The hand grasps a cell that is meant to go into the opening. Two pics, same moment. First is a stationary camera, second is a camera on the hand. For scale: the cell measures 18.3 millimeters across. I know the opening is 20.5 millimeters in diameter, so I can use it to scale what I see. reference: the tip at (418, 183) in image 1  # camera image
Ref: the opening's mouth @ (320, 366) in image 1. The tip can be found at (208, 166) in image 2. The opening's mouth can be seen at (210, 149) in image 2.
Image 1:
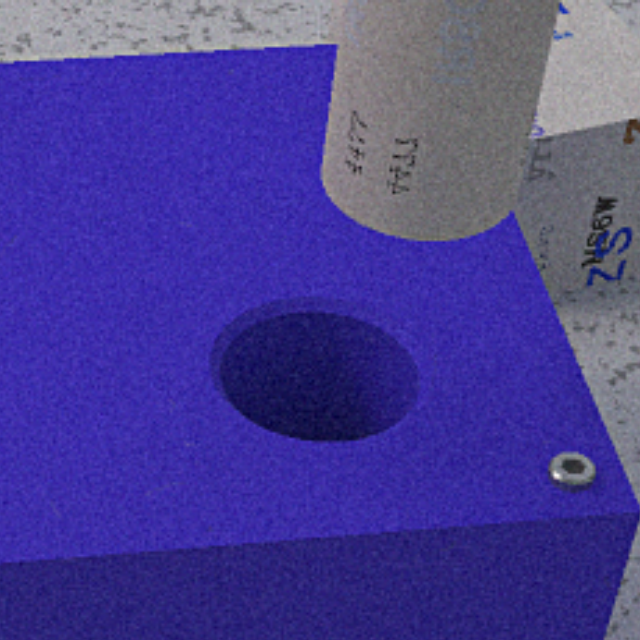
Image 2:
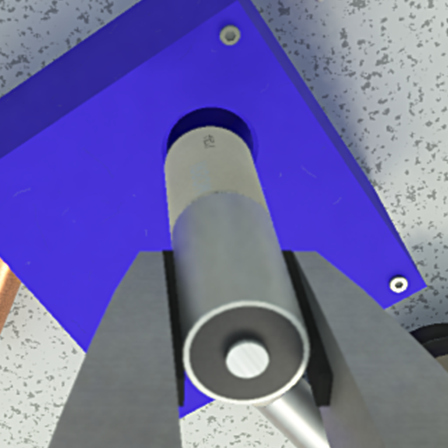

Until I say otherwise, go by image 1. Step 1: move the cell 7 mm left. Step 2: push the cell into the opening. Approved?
Yes. It's already straight, so go ahead.
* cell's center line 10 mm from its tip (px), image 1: (435, 90)
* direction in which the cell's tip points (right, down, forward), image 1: [-0.03, 0.65, 0.76]
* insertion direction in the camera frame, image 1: [-0.02, 0.66, 0.75]
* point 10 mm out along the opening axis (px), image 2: (213, 167)
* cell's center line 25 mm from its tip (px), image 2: (219, 223)
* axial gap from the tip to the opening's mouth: 23 mm
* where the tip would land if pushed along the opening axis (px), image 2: (200, 123)
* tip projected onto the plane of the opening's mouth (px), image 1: (389, 373)
